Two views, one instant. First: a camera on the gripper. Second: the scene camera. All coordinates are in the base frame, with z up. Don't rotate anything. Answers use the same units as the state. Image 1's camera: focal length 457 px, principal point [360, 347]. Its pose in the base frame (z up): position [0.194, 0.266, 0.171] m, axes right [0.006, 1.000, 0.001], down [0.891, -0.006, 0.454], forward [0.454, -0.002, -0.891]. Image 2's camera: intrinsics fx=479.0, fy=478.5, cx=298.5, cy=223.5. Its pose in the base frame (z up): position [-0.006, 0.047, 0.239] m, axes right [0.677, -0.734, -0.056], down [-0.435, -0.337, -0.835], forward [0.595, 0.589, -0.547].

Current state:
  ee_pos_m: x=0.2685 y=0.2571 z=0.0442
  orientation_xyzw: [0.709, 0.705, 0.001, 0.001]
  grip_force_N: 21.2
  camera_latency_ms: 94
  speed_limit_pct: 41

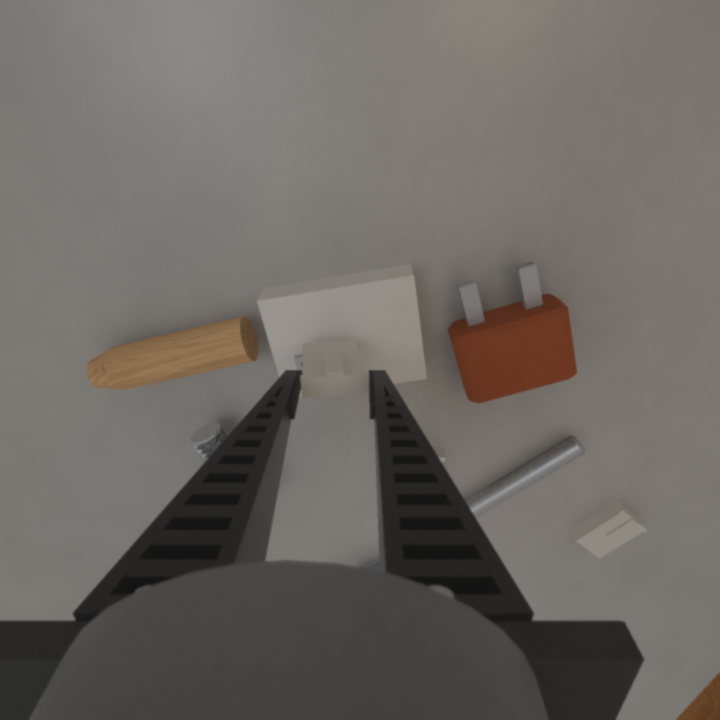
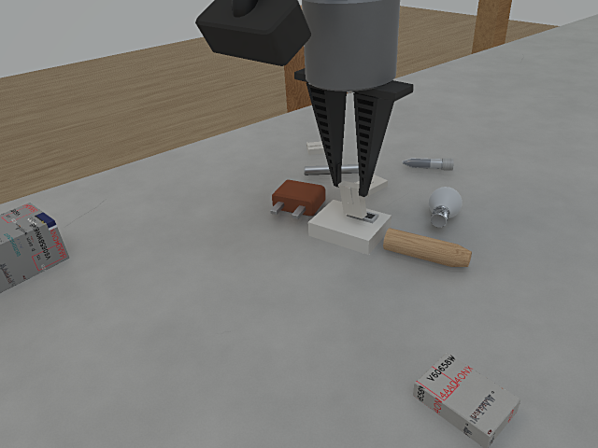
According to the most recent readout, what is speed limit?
41%
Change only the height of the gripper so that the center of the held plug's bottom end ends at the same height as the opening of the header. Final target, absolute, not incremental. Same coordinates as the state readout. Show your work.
Now at x=0.2685 y=0.2571 z=0.0442
Move by x=0.0000 y=0.0000 z=-0.0039
x: 0.2685 + 0.0000 = 0.2685
y: 0.2571 + 0.0000 = 0.2571
z: 0.0442 - 0.0039 = 0.0403
Answer: x=0.2685 y=0.2571 z=0.0403
